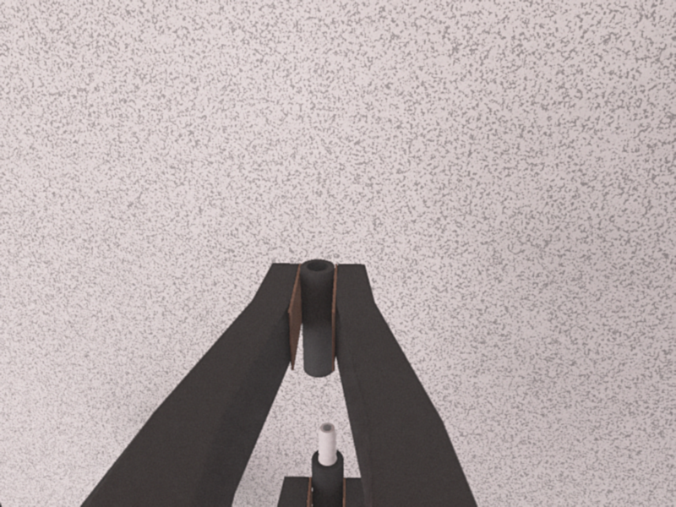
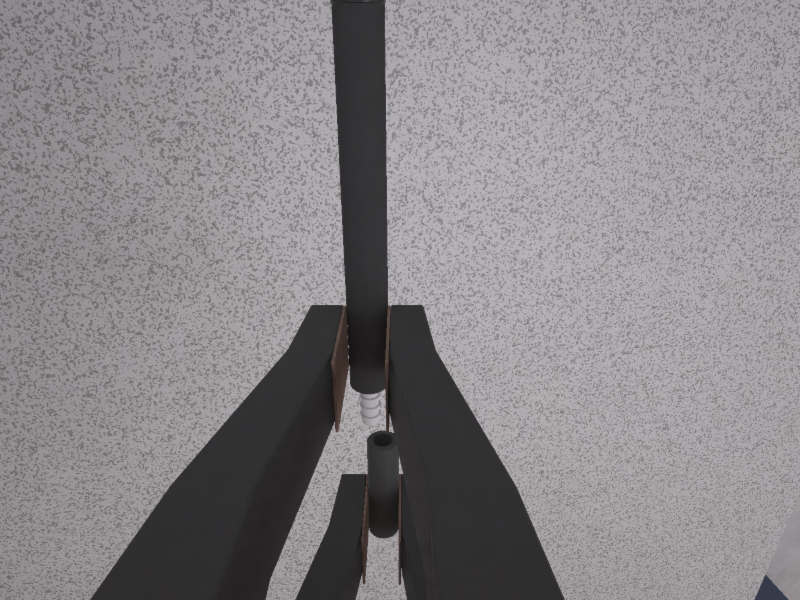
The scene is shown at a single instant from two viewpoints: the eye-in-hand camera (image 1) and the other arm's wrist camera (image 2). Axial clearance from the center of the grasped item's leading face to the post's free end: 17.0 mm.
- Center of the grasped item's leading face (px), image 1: (319, 368)
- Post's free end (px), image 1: (327, 427)
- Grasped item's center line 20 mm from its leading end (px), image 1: (318, 320)
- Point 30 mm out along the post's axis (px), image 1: (326, 354)
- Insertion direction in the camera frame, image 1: [0.00, 0.93, 0.37]
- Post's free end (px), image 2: (370, 420)
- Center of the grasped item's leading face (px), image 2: (382, 440)
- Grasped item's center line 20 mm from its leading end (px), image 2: (383, 485)
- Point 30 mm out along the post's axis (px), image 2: (372, 491)
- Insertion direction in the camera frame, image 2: [0.00, -0.89, -0.45]
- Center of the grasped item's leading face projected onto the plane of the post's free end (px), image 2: (382, 399)
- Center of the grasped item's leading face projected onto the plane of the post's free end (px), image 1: (319, 406)
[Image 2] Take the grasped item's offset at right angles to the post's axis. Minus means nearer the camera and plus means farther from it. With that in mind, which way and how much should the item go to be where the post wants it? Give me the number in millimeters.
-10 mm
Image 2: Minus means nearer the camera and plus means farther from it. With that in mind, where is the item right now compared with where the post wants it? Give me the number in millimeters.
+10 mm
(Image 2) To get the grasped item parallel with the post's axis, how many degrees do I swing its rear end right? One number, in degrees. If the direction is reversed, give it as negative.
0
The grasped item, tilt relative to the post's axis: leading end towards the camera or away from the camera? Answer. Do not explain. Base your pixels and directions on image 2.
Away
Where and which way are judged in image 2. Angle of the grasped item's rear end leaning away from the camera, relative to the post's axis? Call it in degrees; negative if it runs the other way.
-3
